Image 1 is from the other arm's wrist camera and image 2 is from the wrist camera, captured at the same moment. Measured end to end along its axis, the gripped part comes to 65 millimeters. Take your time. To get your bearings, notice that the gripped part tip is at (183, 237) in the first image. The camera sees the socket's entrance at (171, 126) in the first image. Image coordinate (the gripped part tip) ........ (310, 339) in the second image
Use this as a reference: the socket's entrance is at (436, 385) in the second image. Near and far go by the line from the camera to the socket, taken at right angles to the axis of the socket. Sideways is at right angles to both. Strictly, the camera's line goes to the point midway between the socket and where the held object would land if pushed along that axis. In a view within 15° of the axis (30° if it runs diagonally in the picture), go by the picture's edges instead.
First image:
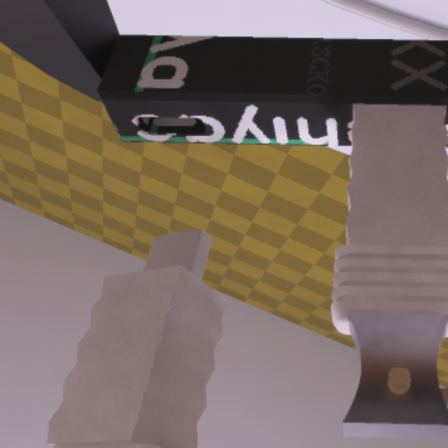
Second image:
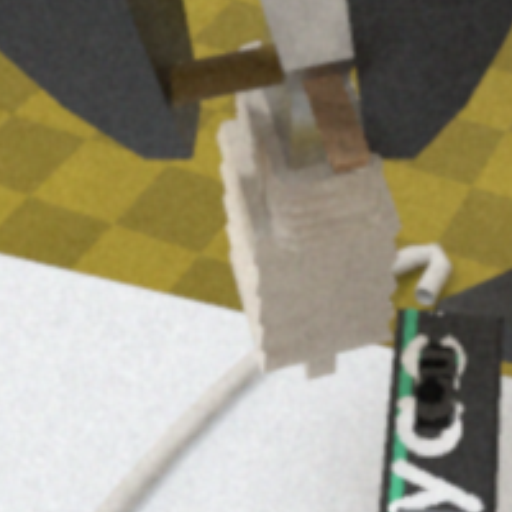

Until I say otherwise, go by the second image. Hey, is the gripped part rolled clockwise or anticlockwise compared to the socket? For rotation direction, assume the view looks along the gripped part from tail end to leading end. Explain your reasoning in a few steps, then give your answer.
Across its leading end, its midline runs from (295, 343) to (325, 335)
Matched to the socket, that would run from (295, 338) to (325, 341)
So it's rolled about 22° anticlockwise
So: anticlockwise
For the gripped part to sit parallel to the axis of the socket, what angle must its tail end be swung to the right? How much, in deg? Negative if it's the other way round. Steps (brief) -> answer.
Leading end at (310, 339)
50 mm back along its center line: (305, 102)
If it were straight, that would be at (295, 116)
The difference has a component of 9.4 px to the right
At about 9.67 px/mm, that's 9.4 / 9.67 = 1.0 mm
Its tail end leans asin(1.0 / 50) = 1° that way, so its leading end points to the left
So: -1
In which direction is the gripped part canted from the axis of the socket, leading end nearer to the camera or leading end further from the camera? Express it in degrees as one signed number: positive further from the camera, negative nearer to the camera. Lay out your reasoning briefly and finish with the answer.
Leading end at (310, 339)
50 mm back along its center line: (305, 102)
If it were straight, that would be at (295, 116)
The difference has a component of 14.5 px further from the camera
At about 7.72 px/mm, that's 14.5 / 7.72 = 1.9 mm
Its tail end leans asin(1.9 / 50) = 2° that way, so its leading end points nearer to the camera
So: -2
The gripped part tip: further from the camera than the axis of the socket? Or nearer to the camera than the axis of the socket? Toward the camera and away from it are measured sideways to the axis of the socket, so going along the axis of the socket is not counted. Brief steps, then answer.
The second image: leading end at (310, 339), socket at (436, 385)
The first image: leading end at (183, 237), socket at (171, 126)
Let g be the gap along the axis, d the offset away from the second image's camera, and s the offset to the right in the second image
s ≈ -17.6 mm
In the second image it looks 4.1 mm out along the axis: 0.43 g + 0.9 d + 0.1 s = 4.1
In the first image it looks 21.2 mm out along the axis: 0.82 g + 0.26 d - 0.51 s = 21.2
Solving: g = 15.1 mm, d = -0.7 mm
So: nearer
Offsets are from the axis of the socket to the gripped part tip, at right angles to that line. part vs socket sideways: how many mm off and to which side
17.6 mm, left
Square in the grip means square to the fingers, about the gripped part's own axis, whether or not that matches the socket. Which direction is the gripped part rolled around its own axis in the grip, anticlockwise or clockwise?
anticlockwise
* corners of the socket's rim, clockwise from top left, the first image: (135, 117), (201, 118), (206, 135), (142, 133)
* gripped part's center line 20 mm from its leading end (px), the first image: (154, 335)
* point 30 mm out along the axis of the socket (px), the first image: (129, 267)
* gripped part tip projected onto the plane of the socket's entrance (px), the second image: (313, 388)
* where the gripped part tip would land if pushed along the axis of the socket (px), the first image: (199, 174)
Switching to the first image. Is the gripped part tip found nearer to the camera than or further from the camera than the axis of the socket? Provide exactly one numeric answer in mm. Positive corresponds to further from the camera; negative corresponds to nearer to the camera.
15.7
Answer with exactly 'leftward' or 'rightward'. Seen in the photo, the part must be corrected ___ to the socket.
leftward
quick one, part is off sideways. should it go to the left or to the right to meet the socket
to the left
